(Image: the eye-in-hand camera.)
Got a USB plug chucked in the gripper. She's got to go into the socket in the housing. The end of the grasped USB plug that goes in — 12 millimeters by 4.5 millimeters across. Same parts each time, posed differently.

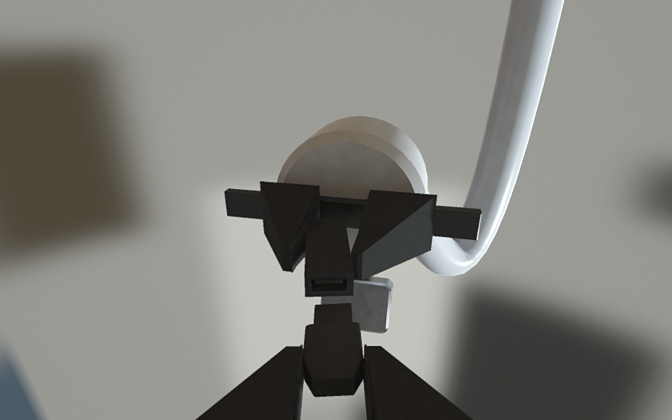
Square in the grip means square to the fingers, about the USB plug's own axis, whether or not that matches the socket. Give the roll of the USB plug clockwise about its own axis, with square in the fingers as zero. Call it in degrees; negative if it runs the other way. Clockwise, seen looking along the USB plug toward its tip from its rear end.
-3

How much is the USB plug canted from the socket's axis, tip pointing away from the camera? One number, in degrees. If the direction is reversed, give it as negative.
0

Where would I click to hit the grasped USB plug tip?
[333, 308]

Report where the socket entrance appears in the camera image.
[329, 285]

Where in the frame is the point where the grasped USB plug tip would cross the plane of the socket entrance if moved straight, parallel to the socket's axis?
[332, 293]

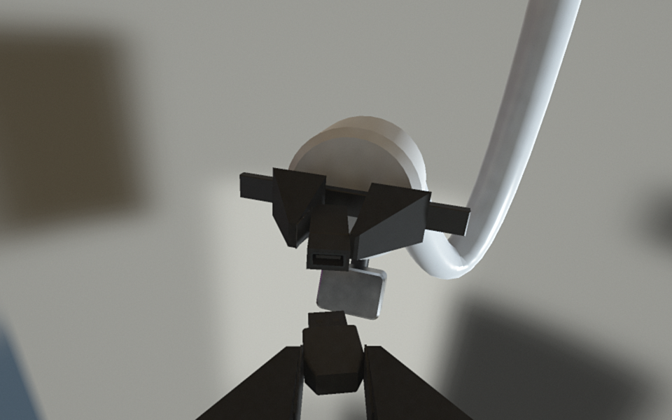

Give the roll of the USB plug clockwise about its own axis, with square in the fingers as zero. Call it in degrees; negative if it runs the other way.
0

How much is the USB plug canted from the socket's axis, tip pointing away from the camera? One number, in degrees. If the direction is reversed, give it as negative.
+8

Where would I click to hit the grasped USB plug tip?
[326, 317]

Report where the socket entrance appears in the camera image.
[328, 260]

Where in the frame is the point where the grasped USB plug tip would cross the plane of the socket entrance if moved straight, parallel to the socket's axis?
[327, 270]

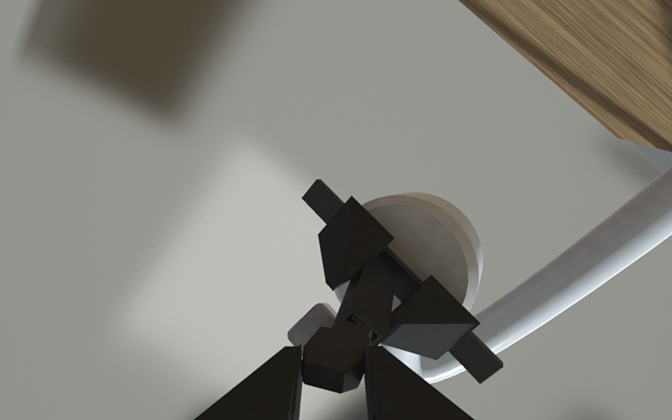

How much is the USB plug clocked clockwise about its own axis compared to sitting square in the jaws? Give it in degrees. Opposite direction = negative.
+5

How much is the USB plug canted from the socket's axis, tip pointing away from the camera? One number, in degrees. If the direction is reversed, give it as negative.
+8

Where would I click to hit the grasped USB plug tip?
[353, 329]

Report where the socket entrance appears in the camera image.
[360, 328]

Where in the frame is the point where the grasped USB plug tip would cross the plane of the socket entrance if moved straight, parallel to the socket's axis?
[357, 318]

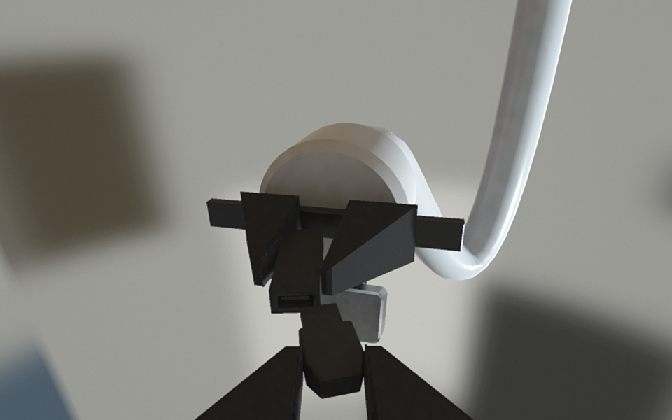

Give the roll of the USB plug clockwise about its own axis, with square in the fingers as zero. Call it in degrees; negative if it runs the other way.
0

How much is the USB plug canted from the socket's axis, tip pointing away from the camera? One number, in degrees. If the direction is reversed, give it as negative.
+2

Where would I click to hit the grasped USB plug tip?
[318, 310]

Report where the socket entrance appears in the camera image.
[295, 301]

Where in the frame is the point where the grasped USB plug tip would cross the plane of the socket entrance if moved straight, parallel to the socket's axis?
[318, 302]

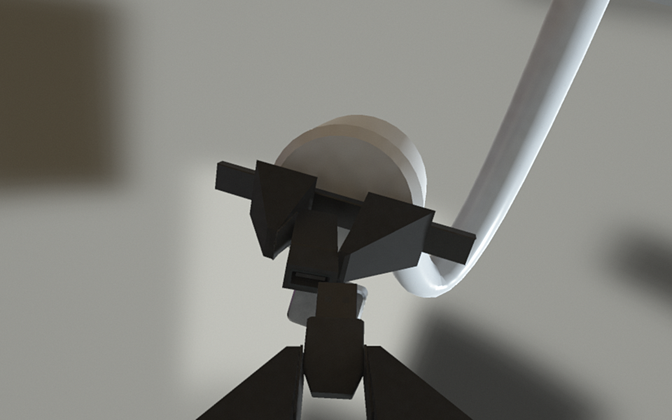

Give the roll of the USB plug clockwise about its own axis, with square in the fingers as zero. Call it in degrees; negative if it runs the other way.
-1

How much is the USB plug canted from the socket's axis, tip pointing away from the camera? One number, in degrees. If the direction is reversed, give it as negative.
-29

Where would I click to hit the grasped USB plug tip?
[337, 285]

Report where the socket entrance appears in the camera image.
[309, 280]

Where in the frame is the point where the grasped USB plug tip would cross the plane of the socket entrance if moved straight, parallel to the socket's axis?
[337, 275]

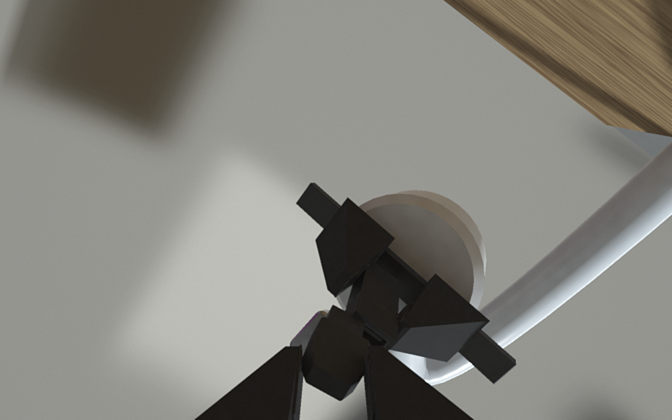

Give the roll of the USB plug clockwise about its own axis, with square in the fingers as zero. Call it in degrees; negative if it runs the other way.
+26

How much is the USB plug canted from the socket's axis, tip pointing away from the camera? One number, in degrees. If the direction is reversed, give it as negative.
0

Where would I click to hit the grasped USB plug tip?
[346, 317]

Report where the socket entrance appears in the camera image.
[368, 335]

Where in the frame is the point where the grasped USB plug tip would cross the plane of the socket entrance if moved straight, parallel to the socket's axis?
[346, 317]

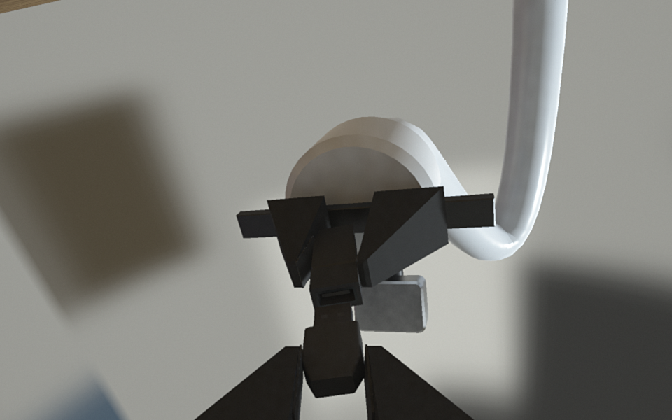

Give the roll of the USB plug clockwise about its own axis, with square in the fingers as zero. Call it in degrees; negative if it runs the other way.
-10

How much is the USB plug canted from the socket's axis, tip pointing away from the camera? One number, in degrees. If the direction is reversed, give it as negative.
+1

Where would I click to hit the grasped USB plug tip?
[333, 310]

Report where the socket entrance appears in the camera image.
[336, 297]

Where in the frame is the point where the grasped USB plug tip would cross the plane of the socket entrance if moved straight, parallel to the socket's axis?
[333, 300]

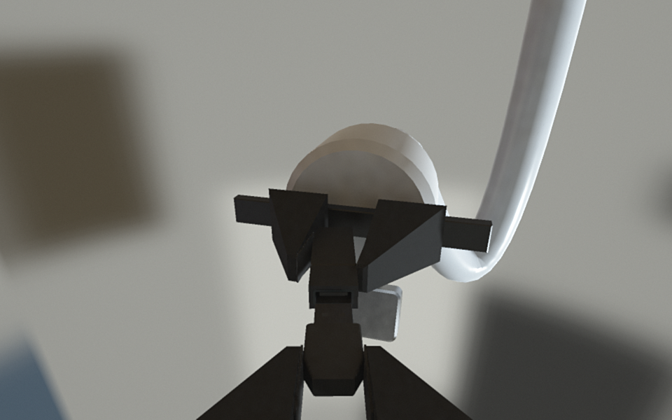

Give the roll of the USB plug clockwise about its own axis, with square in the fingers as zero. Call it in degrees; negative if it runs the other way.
0

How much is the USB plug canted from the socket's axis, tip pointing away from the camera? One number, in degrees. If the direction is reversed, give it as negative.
0

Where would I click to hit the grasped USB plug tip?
[333, 308]

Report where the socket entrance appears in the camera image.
[333, 297]

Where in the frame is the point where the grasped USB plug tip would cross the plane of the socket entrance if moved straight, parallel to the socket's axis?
[333, 297]
